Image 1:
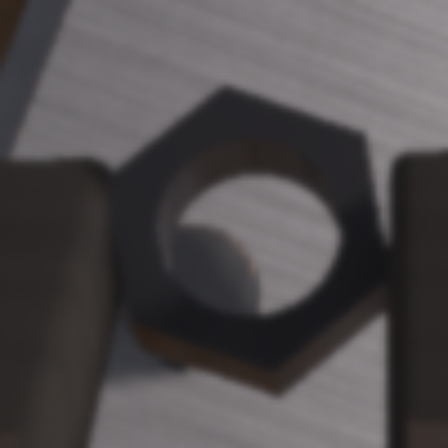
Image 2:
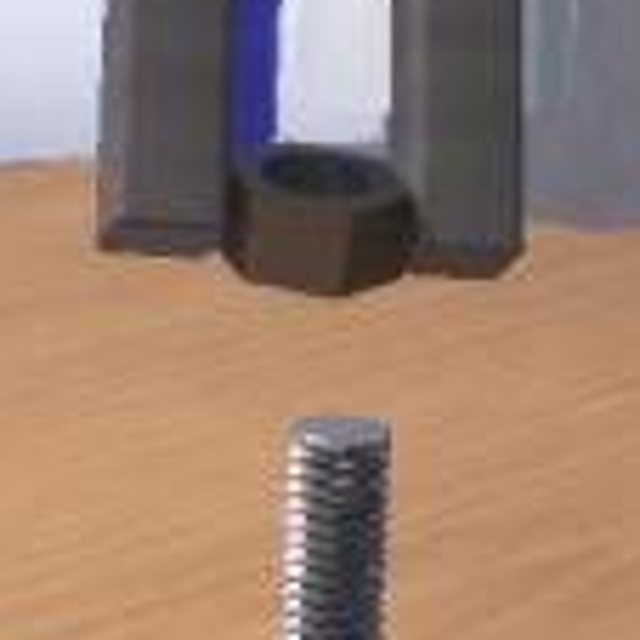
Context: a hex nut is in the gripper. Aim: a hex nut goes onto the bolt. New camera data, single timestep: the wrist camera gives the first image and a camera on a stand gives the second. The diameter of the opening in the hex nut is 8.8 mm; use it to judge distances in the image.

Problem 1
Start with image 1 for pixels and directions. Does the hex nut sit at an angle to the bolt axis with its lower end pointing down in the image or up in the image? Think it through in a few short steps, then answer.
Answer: Lower end at [256, 259]
10 mm back along its center line: [245, 209]
If it were straight, that would be at [259, 246]
The difference has a component of 36.9 px up in the image
At about 20.96 px/mm, that's 36.9 / 20.96 = 1.8 mm
Its rear end leans asin(1.8 / 10) = 10° that way, so its lower end points down in the image
So: Down

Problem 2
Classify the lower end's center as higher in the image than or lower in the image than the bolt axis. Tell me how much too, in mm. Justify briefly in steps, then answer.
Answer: Lower end at [256, 259], bolt at [190, 292]
Gap along the axis ≈ 12.5 mm
Pushed straight on, it lands at [253, 273]
Its miss has a component of 19.5 px up in the image
Scale that way ≈ 18.14 px/mm
Offset = 19.5 / 18.14 = 1.1 mm
So: Higher, 1.1 mm
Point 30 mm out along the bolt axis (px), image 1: [185, 258]
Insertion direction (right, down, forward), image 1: [-0.14, 0.07, 0.99]
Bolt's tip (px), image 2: [341, 427]
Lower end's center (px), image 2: [305, 263]
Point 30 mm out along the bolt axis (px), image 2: [358, 25]
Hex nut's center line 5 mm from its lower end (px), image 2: [315, 199]
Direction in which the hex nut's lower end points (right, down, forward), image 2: [-0.15, 0.98, 0.15]
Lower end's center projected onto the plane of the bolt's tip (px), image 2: [298, 432]
